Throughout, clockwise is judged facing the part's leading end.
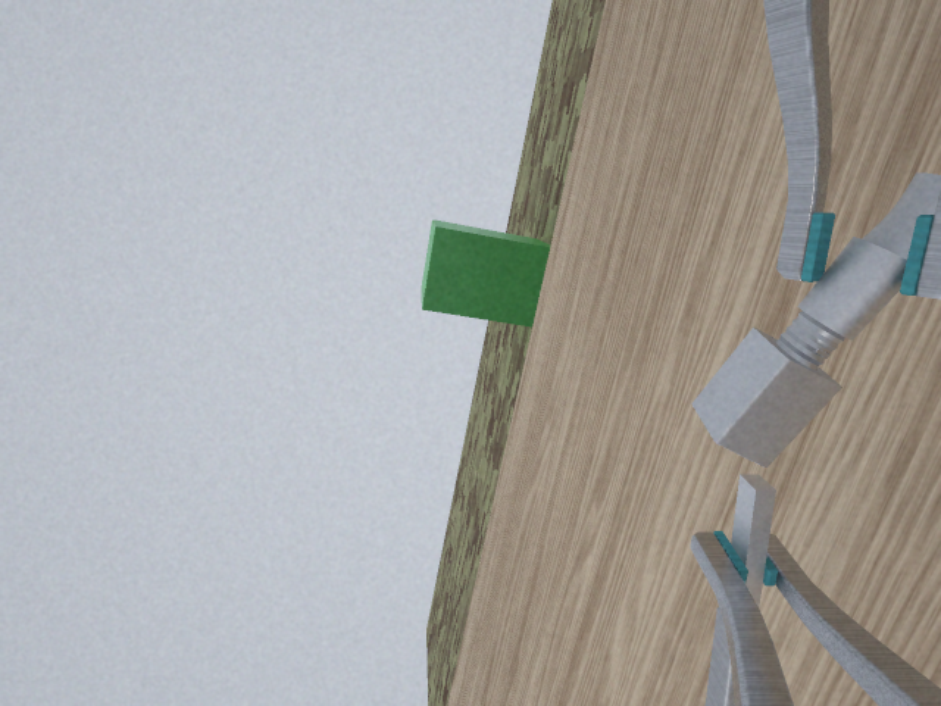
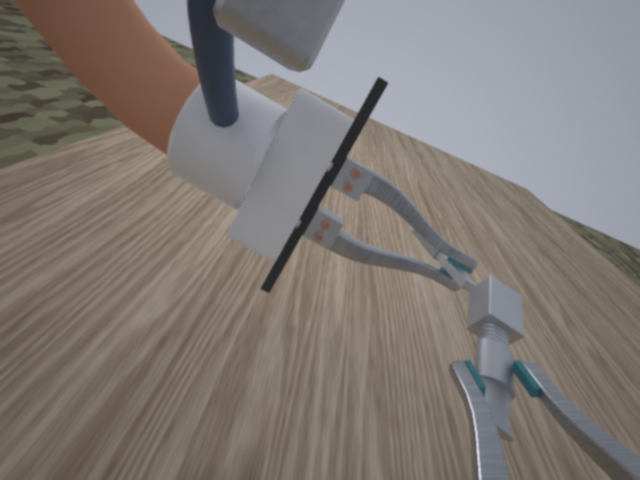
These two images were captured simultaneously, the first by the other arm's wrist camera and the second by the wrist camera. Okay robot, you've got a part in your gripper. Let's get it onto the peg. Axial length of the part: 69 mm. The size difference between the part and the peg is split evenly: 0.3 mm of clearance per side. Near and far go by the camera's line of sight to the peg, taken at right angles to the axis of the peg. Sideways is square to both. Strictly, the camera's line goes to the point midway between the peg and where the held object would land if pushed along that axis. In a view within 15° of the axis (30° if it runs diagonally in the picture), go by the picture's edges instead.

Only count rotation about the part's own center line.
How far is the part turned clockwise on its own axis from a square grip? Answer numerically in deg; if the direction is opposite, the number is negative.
-26
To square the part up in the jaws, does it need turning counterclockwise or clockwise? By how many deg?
Clockwise, 26 degrees
